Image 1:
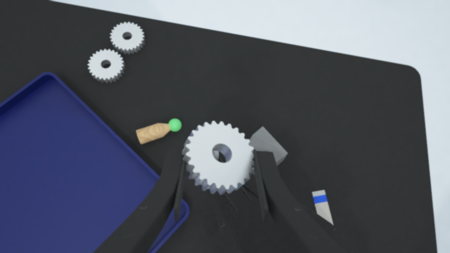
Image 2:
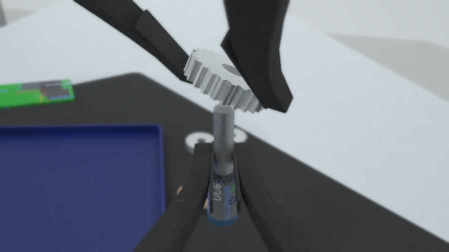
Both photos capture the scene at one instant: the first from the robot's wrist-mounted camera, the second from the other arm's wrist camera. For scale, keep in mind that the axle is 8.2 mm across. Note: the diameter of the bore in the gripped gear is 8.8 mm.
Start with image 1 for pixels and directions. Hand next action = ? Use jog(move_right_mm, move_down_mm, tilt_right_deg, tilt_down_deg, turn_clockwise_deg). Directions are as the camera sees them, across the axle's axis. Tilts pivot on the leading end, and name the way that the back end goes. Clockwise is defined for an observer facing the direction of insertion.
jog(-2.9, -4.1, -19, 16, 0)
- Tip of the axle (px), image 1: (210, 153)
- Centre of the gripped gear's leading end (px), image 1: (216, 159)
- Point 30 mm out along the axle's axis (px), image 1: (209, 140)
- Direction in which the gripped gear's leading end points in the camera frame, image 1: [-0.35, 0.49, 0.80]
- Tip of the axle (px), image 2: (224, 104)
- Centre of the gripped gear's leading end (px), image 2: (224, 88)
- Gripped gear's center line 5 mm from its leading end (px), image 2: (230, 75)
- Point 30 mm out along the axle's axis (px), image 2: (225, 22)
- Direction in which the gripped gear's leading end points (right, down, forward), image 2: [-0.43, 0.80, 0.42]
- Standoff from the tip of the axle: 8.8 mm
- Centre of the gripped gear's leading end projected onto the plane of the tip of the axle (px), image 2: (224, 110)
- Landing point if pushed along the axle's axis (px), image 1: (216, 162)
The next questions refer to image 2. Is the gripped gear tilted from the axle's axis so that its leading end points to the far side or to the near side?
Near side
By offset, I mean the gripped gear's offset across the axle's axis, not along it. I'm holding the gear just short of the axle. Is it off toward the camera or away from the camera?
It's off toward the camera.
